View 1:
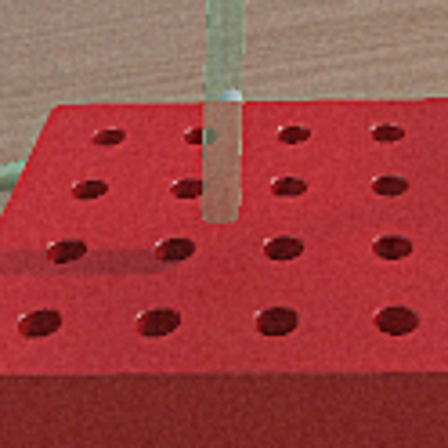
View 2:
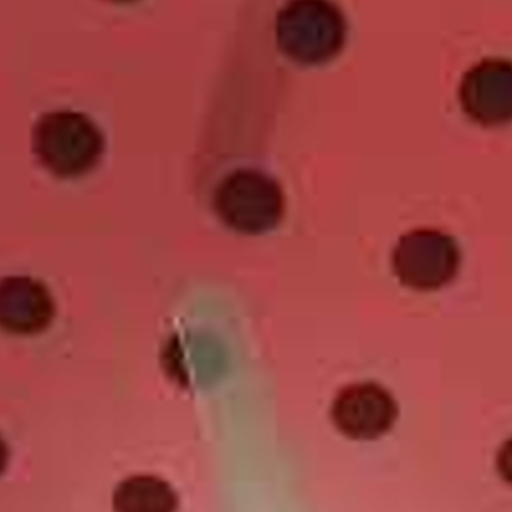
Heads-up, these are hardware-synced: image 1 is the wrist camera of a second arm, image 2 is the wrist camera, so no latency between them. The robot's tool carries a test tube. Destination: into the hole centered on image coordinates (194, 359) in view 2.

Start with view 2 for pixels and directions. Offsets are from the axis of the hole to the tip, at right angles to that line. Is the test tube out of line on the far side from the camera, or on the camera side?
On the camera side, 13 mm.
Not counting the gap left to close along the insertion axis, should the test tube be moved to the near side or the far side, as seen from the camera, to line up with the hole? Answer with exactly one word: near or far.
far
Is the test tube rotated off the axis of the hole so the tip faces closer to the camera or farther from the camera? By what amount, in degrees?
closer, 6°
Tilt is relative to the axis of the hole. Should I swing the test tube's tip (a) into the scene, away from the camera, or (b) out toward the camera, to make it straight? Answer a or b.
a
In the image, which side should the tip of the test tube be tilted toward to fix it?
Right
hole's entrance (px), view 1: (282, 247)
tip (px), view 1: (219, 218)
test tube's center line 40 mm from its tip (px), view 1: (225, 31)
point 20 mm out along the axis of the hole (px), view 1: (277, 170)
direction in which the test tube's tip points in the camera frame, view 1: [-0.05, 0.97, 0.22]
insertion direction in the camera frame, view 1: [0.03, 0.85, 0.52]
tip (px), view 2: (205, 305)
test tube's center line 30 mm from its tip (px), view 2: (258, 478)
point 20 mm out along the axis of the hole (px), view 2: (174, 445)
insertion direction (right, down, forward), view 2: [0.00, -0.35, 0.94]
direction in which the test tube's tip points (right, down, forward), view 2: [-0.28, -0.50, 0.82]
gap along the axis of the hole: 9 mm
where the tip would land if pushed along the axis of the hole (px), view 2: (213, 273)
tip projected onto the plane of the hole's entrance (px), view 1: (223, 252)
